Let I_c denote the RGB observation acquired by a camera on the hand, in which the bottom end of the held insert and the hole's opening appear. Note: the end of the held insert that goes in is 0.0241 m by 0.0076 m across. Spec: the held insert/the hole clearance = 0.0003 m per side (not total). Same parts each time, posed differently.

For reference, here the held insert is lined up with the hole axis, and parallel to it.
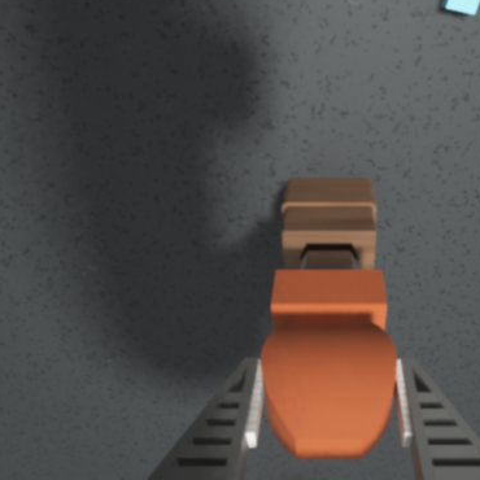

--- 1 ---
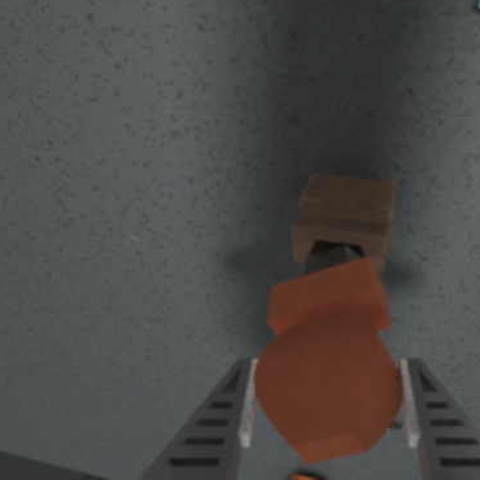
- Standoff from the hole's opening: 3.4 mm

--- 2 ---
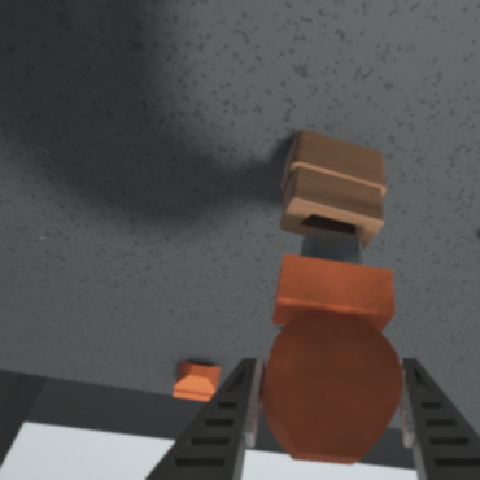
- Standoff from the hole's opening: 6.6 mm

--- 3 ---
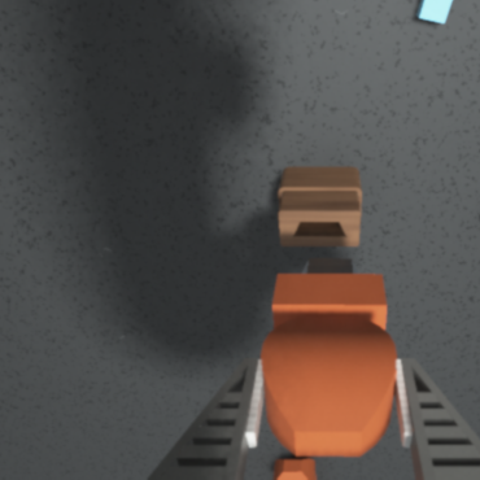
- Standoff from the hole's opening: 27.0 mm

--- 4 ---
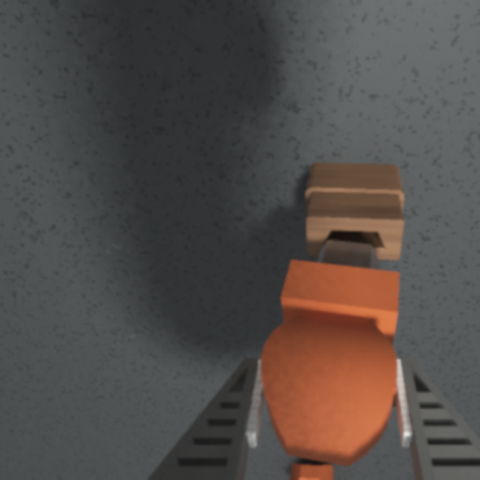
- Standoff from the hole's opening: 3.3 mm

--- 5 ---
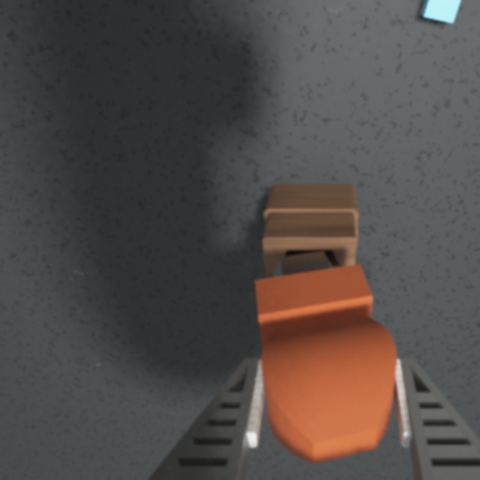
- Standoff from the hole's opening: 4.0 mm

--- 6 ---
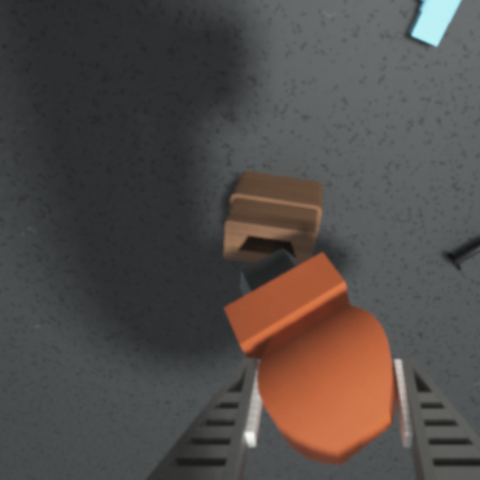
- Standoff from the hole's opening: 15.2 mm
